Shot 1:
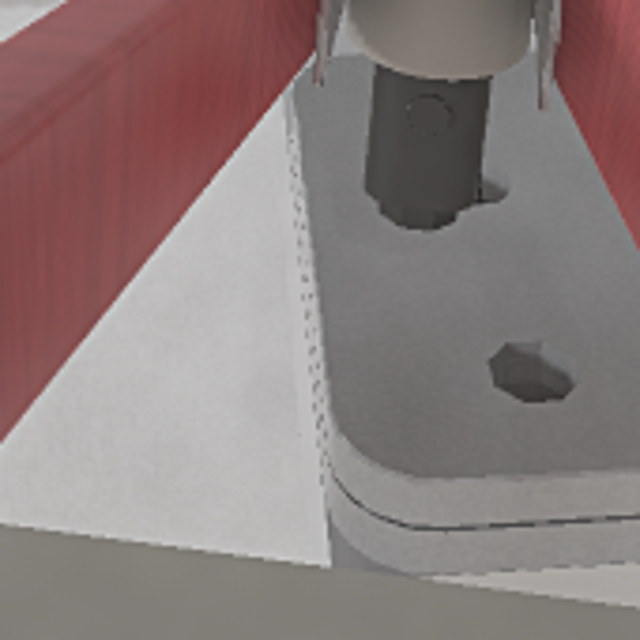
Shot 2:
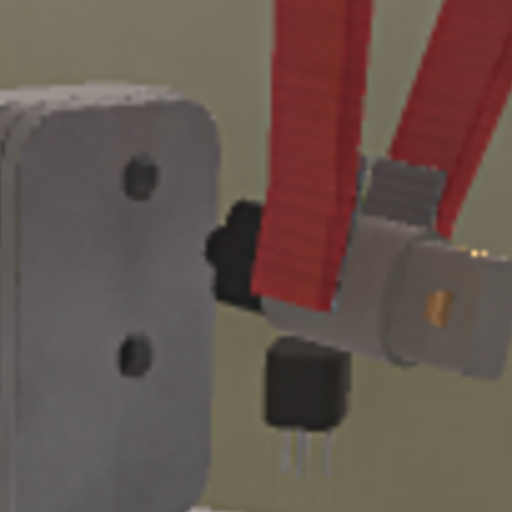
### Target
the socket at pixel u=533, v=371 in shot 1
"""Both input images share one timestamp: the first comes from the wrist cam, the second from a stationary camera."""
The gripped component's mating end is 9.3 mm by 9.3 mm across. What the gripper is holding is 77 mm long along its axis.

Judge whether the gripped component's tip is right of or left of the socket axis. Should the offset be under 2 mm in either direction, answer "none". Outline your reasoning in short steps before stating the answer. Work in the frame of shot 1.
Tip at (418, 209), socket at (533, 371)
Gap along the axis ≈ 12.4 mm
Pushed straight in, it lands at (413, 296)
Its miss has a component of 125.7 px left
Scale that way ≈ 8.53 px/mm
Offset = 125.7 / 8.53 = 14.7 mm
Answer: Left
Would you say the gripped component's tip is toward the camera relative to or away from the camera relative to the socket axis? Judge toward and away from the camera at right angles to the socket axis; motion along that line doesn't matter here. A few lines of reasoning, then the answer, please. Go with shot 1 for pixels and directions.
Shot 1: tip at (418, 209), socket at (533, 371)
Shot 2: tip at (221, 247), socket at (140, 177)
Let g be the gap along the axis, d the offset away from shot 1's camera, and s the offset to the right in shot 1
s ≈ -14.7 mm
In shot 1 it looks 16.1 mm out along the axis: 0.77 g + 0.64 d + 0.03 s = 16.1
In shot 2 it looks 11.8 mm across the axis (down is positive): 1.0 d - 0.05 s = 11.8
Solving: g = 12.3 mm, d = 11.1 mm
Answer: Away
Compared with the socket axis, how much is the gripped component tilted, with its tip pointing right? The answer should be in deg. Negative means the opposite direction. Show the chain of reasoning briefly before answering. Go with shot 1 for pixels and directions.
Tip at (418, 209)
20 mm back along its center line: (435, 56)
If it were straight, that would be at (427, 60)
The difference has a component of 7.2 px right
At about 8.73 px/mm, that's 7.2 / 8.73 = 0.8 mm
Its rear end leans asin(0.8 / 20) = 2° that way, so its tip points left
Answer: -2
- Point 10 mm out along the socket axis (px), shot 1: (540, 297)
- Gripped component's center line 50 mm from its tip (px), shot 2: (393, 293)
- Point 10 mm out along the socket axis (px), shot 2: (174, 182)
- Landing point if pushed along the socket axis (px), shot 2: (179, 240)
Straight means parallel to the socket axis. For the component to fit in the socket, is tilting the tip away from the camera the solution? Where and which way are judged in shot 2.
No
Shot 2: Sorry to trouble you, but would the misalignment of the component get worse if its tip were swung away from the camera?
Yes
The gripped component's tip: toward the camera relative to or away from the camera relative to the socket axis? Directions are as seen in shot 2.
Away
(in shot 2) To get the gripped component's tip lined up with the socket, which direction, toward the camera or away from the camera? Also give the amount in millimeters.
Toward, 14.4 mm
